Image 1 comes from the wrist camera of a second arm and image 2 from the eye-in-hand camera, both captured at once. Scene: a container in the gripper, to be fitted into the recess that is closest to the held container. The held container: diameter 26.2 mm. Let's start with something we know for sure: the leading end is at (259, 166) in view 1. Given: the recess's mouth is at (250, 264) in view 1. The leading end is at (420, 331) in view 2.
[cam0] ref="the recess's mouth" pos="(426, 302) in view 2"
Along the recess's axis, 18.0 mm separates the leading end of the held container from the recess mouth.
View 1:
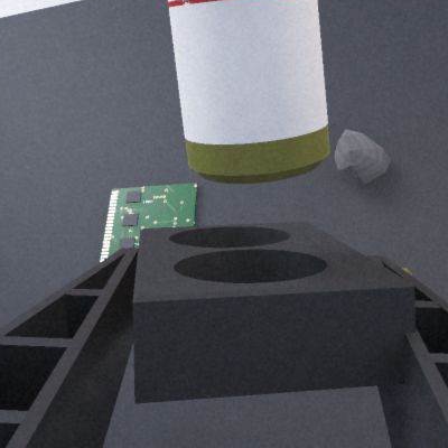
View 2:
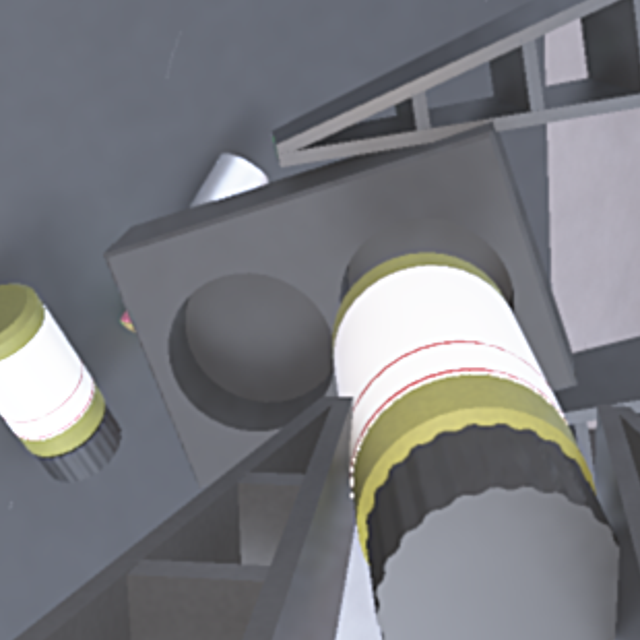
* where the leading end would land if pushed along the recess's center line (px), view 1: (262, 264)

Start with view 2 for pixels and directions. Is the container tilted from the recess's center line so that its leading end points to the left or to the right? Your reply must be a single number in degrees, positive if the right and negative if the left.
-11.2

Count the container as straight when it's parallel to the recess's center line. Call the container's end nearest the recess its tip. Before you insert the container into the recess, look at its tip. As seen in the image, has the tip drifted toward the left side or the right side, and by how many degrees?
The left side, 11.2 degrees
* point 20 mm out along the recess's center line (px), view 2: (419, 351)
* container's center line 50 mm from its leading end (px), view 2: (482, 532)
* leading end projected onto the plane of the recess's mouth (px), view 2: (426, 288)

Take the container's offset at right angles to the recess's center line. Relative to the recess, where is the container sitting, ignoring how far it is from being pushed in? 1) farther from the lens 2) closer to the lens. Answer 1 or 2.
2

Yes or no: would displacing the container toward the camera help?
No

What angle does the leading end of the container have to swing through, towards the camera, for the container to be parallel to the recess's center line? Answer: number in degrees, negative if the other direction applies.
-1.2
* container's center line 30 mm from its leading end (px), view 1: (242, 3)

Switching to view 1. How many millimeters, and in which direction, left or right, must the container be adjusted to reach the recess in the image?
2 mm, left

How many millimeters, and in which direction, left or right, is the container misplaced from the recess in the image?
2 mm, right
